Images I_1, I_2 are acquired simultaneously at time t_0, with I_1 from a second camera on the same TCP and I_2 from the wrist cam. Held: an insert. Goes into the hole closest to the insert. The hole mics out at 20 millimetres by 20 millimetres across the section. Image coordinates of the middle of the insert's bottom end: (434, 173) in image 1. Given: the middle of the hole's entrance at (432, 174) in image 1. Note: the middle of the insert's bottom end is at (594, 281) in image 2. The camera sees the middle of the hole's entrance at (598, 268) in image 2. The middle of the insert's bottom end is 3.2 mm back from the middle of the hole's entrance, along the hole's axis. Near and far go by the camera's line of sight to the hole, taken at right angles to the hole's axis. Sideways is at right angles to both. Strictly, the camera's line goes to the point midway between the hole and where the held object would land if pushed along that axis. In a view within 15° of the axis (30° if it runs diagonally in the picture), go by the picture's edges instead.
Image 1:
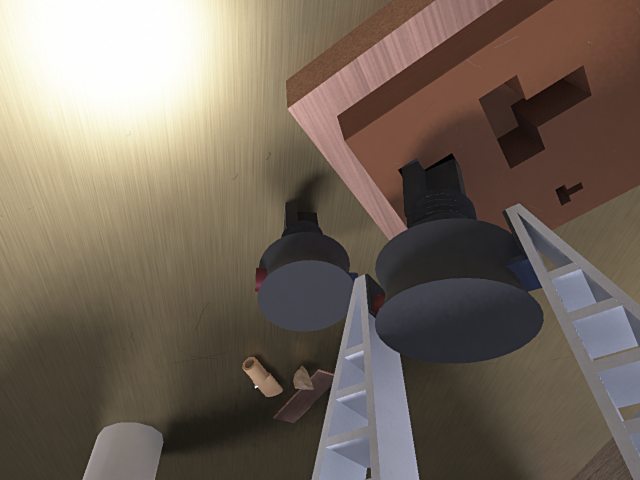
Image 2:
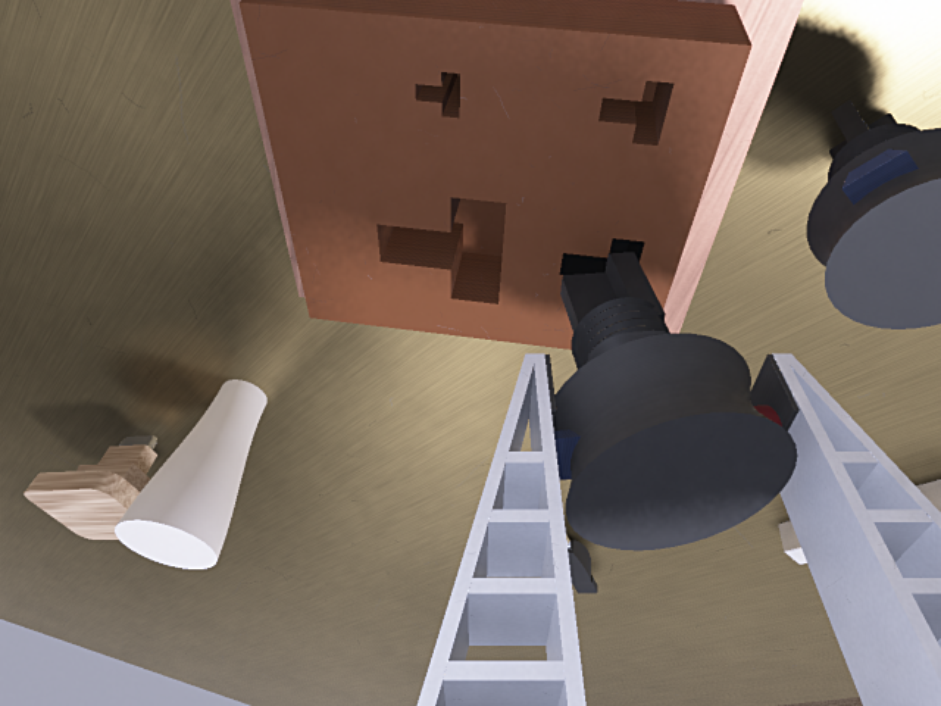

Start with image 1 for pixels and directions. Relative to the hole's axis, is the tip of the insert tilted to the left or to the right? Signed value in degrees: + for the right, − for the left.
14

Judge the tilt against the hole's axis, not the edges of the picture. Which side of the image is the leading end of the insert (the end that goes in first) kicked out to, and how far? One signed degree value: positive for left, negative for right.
-14°

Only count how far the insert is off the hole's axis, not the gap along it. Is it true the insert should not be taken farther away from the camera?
No

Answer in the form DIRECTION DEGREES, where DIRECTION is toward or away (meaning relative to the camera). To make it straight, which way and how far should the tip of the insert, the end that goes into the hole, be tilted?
away 3

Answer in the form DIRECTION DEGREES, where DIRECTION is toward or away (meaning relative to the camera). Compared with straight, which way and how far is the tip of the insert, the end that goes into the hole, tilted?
toward 3

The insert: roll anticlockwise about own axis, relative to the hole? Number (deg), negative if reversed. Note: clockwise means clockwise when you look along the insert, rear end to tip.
2

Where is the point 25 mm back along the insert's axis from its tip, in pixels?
(441, 220)

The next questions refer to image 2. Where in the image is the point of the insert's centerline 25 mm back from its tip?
(620, 345)

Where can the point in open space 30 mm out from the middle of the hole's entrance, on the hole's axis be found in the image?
(597, 348)

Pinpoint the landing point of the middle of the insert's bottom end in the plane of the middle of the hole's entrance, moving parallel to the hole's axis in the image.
(594, 273)

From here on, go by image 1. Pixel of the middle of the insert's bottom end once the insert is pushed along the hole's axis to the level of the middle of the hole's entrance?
(432, 169)

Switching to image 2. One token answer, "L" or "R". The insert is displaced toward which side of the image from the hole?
L

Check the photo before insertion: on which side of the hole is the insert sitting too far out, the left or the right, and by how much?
The left, 1 mm

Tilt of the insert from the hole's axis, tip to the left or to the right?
left

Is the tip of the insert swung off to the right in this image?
No.
